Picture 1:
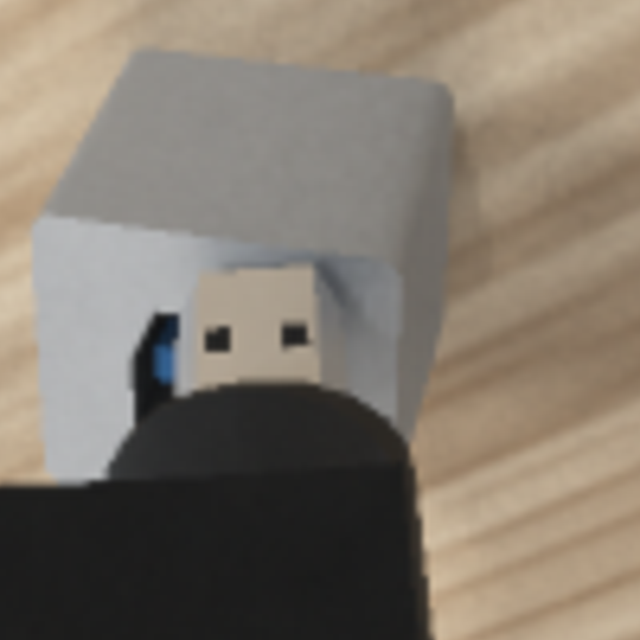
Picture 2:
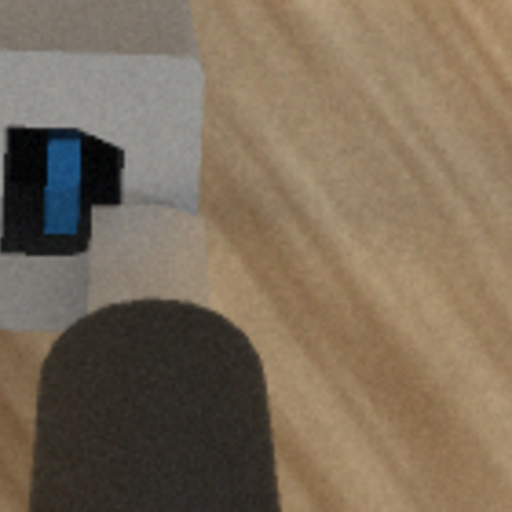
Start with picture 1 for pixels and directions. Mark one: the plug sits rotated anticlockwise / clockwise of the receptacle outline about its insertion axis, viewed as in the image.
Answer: anticlockwise

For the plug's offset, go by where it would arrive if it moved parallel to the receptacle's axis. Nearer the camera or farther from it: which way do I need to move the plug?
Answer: Farther from it.

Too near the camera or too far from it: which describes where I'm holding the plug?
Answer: Too near the camera.

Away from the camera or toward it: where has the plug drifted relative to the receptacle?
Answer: Toward it

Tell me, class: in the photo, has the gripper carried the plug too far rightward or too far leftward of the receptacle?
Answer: It has carried it too far rightward.

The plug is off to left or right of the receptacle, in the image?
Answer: Right

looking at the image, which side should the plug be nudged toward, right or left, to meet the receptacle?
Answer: left

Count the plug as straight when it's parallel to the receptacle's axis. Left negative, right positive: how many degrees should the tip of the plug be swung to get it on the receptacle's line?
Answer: 13°

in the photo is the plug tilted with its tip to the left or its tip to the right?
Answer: left

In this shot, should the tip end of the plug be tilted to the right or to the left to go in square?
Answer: It should be tilted to the right.
